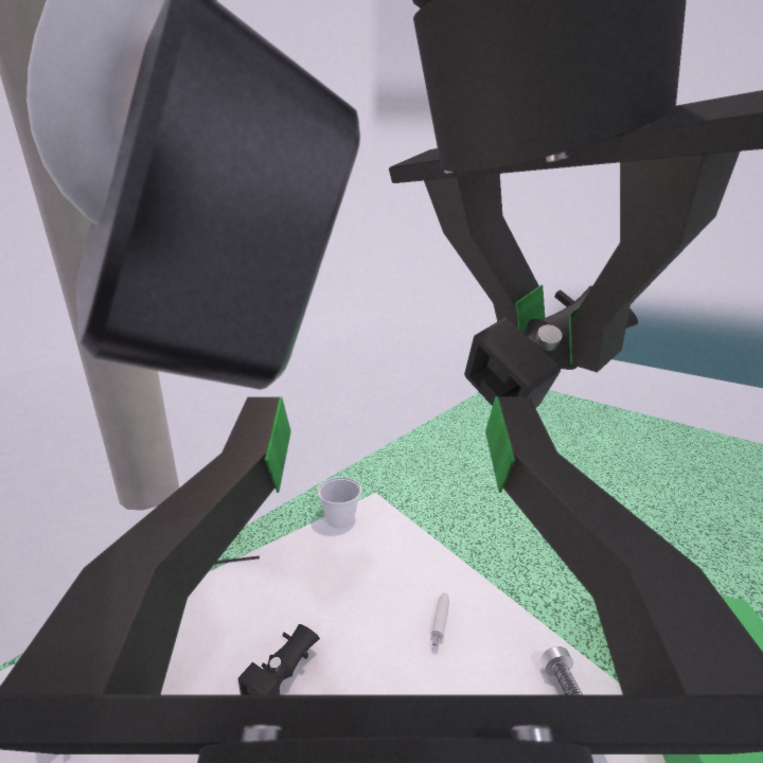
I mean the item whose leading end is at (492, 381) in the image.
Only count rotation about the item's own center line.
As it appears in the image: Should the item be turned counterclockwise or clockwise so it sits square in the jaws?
counterclockwise
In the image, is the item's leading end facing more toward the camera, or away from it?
toward
